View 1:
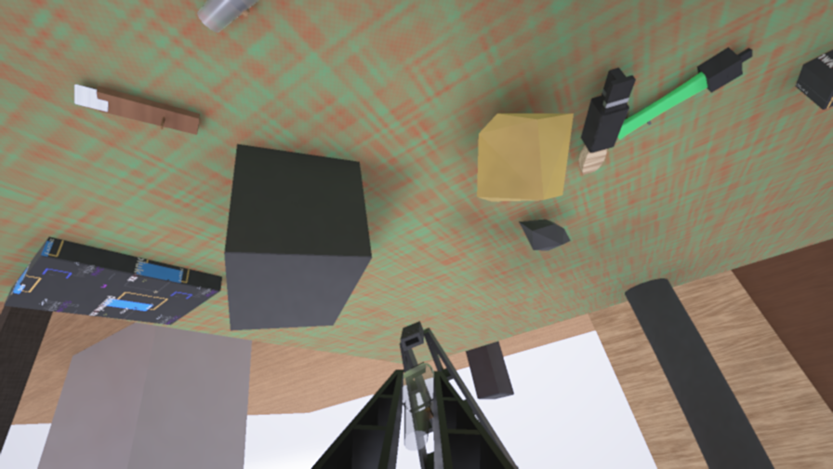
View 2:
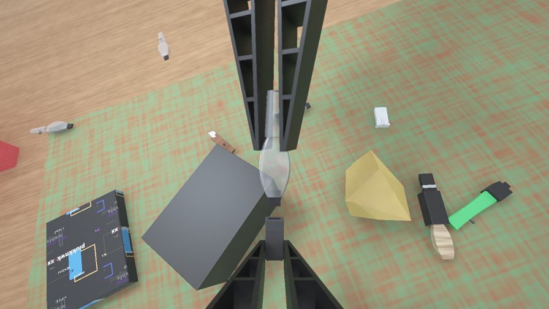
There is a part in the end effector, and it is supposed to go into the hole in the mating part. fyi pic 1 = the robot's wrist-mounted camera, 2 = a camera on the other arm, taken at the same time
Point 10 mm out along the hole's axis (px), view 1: (411, 348)
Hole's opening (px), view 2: (274, 218)
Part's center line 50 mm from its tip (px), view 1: (416, 425)
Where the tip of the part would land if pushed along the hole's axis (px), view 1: (418, 358)
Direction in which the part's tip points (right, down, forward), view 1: [0.02, 0.01, 1.00]
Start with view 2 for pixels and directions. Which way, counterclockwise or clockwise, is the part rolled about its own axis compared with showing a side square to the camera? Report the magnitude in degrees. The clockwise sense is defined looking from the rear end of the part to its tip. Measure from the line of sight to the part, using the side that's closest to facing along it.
Can't tell exactly from this view: probably between 25° clockwise and 14° counterclockwise. I'd look again from closer, or from another side.
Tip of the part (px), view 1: (418, 366)
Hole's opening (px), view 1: (412, 341)
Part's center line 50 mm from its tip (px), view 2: (274, 107)
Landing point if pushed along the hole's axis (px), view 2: (274, 225)
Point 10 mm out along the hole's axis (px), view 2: (274, 201)
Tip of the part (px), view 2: (274, 205)
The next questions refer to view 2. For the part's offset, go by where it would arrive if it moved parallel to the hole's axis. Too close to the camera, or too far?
Too close.
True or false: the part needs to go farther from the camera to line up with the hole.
True
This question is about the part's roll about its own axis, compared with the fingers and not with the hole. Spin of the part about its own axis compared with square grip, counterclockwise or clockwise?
Counterclockwise
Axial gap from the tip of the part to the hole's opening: 10.4 mm
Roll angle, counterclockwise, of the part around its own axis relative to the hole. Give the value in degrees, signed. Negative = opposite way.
5
